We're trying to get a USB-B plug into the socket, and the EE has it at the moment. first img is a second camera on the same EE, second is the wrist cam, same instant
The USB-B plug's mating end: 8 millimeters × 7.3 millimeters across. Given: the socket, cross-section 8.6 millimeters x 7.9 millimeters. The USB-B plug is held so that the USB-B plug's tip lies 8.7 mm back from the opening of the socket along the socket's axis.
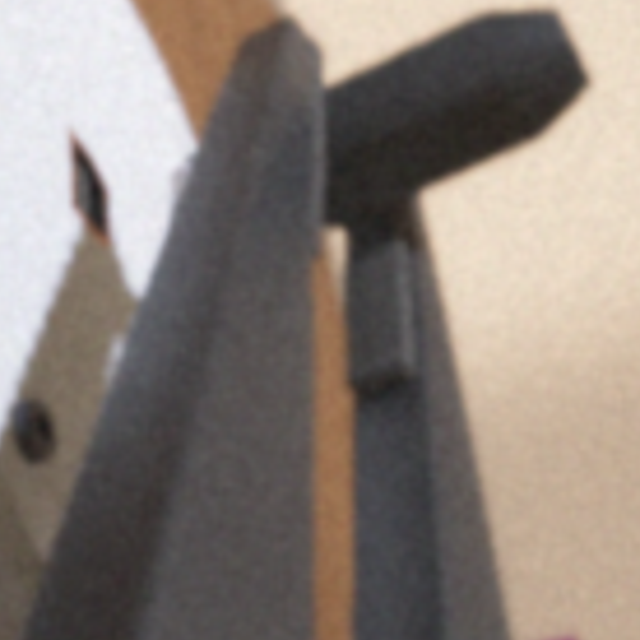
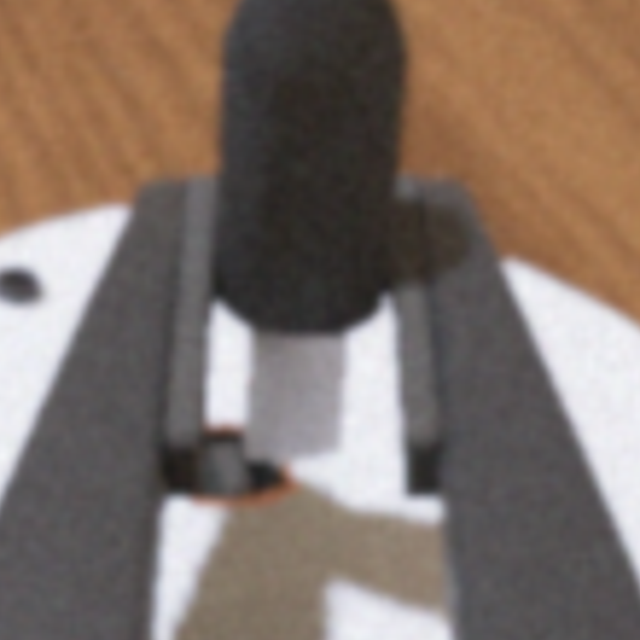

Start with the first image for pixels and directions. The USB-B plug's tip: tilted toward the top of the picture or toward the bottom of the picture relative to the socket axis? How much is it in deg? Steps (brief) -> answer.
Tip at (187, 226)
30 mm back along its center line: (484, 87)
If it were straight, that would be at (501, 128)
The difference has a component of 43.9 px toward the top of the picture
At about 11.38 px/mm, that's 43.9 / 11.38 = 3.9 mm
Its tail end leans asin(3.9 / 30) = 7° that way, so its tip points toward the bottom of the picture
=> down, 7°
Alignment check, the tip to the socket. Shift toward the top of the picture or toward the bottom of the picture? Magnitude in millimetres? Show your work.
Tip at (187, 226), socket at (90, 191)
Gap along the axis ≈ 8.7 mm
Pushed straight in, it lands at (99, 253)
Its miss has a component of 61.6 px toward the bottom of the picture
Scale that way ≈ 10.71 px/mm
Offset = 61.6 / 10.71 = 5.8 mm
=> up, 5.8 mm
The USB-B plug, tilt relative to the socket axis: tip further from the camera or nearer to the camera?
further
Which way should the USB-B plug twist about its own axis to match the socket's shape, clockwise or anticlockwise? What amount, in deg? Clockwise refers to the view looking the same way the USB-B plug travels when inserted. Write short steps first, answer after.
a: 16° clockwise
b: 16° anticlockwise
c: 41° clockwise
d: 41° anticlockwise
Across its tip, its midline runs from (166, 198) to (207, 252)
Matched to the socket, that would run from (167, 206) to (207, 244)
So it's rolled about 16° clockwise
=> b
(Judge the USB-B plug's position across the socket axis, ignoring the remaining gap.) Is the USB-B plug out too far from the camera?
No
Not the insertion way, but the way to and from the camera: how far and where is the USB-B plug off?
2.8 mm too close to the camera
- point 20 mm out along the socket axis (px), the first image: (289, 128)
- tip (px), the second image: (292, 429)
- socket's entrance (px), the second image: (233, 462)
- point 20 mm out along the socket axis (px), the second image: (280, 260)
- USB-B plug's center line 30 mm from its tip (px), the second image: (313, 77)
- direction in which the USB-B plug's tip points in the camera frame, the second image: [-0.05, 0.85, 0.52]
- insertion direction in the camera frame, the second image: [-0.19, 0.83, 0.52]
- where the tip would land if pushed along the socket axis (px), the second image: (270, 515)
